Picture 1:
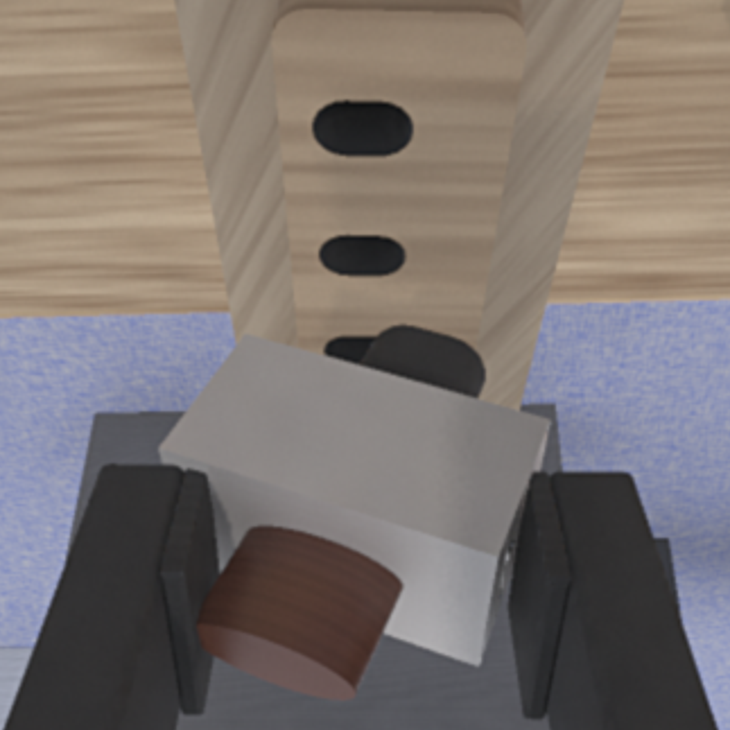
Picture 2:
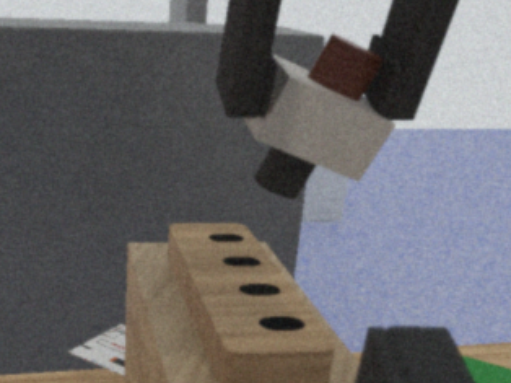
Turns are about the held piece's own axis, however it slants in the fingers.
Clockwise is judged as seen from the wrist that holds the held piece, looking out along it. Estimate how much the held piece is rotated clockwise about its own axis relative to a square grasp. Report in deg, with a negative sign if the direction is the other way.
0
